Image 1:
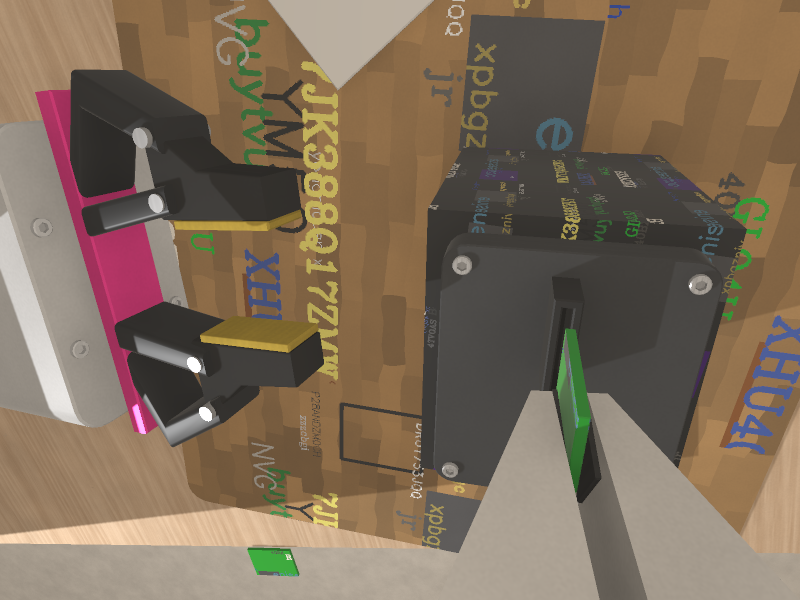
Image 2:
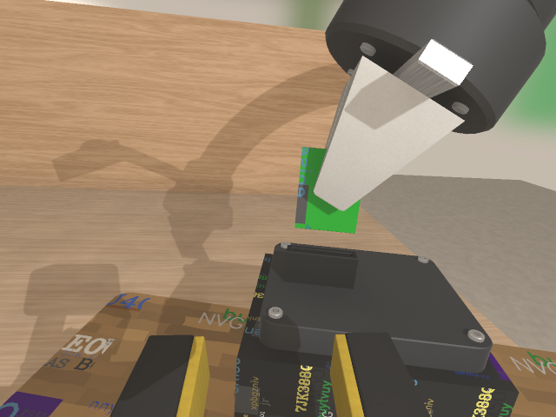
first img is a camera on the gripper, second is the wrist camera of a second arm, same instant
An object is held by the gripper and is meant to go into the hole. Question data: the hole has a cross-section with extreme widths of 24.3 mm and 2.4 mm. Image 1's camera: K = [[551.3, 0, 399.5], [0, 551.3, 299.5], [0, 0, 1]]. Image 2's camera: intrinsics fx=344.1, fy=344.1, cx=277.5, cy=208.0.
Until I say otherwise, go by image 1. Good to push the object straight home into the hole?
Yes. It's lined up and straight, so guide it straight in.

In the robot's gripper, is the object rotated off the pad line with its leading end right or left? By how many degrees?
Right, 8.9°
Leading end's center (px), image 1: (563, 375)
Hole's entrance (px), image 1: (561, 354)
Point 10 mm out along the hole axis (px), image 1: (563, 376)
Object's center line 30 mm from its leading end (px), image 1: (573, 465)
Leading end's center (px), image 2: (324, 229)
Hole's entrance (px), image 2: (321, 251)
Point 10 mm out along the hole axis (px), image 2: (324, 228)
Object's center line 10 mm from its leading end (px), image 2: (327, 206)
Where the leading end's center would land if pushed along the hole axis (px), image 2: (321, 251)
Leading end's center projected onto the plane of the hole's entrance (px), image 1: (560, 354)

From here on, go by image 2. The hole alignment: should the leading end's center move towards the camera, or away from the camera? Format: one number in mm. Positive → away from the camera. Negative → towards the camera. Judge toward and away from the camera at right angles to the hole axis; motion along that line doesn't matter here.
0.1
